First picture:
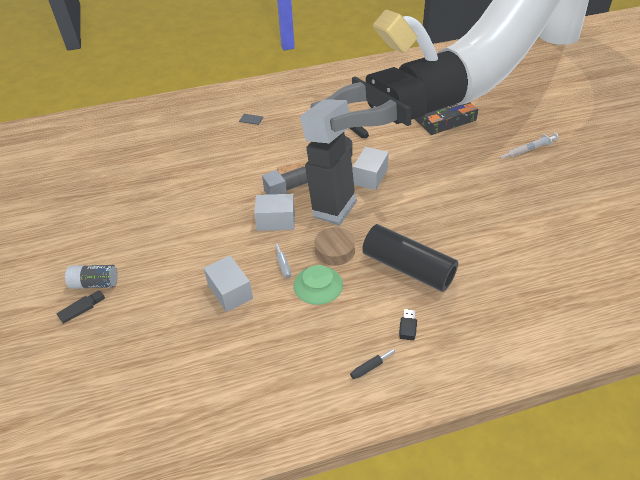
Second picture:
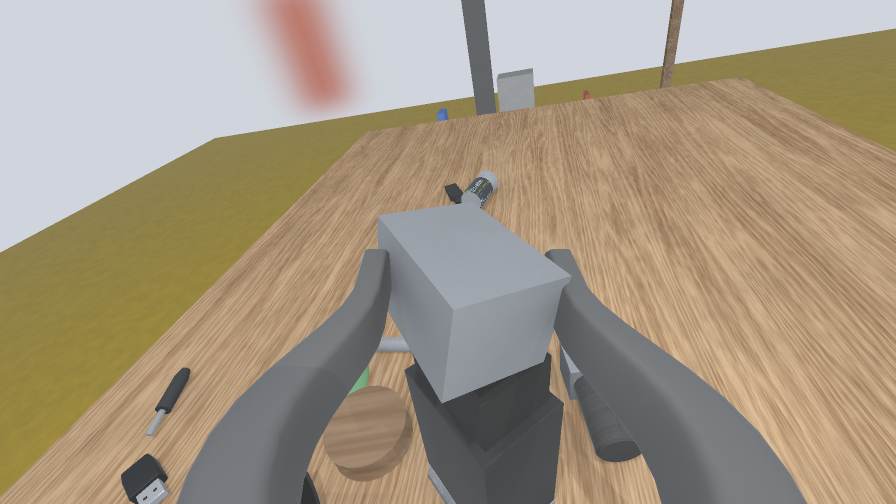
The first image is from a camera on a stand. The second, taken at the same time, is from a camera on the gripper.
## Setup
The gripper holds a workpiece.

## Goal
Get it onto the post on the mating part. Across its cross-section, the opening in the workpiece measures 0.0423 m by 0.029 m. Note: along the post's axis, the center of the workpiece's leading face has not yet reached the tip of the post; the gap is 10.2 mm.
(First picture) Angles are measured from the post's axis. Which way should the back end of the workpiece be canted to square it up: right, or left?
It should be canted right.
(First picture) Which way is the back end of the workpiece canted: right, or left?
It's canted left.
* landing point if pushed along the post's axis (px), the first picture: (330, 140)
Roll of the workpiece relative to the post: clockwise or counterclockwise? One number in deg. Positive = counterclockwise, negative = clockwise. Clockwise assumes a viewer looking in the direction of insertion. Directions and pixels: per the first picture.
-7
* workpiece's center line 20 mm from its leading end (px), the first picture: (325, 116)
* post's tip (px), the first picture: (325, 139)
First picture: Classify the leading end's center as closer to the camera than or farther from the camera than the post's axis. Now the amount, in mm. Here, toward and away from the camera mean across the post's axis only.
3.9 mm closer
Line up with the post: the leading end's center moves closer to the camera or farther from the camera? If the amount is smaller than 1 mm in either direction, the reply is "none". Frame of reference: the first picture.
farther
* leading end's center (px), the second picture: (454, 326)
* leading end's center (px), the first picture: (329, 133)
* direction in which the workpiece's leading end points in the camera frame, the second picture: [-0.08, 0.85, 0.52]
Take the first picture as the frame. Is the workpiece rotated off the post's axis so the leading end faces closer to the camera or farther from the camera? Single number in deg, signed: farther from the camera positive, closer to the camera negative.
-10
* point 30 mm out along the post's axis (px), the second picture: (466, 267)
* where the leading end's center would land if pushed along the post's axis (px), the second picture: (457, 348)
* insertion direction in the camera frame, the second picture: [0.11, 0.83, 0.54]
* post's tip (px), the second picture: (473, 340)
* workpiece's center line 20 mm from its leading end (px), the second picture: (460, 274)
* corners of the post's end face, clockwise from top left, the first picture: (322, 127), (344, 131), (328, 151), (306, 147)
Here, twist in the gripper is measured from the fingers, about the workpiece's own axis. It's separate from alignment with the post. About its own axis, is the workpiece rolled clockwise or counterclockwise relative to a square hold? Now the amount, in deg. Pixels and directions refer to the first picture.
28 degrees counterclockwise
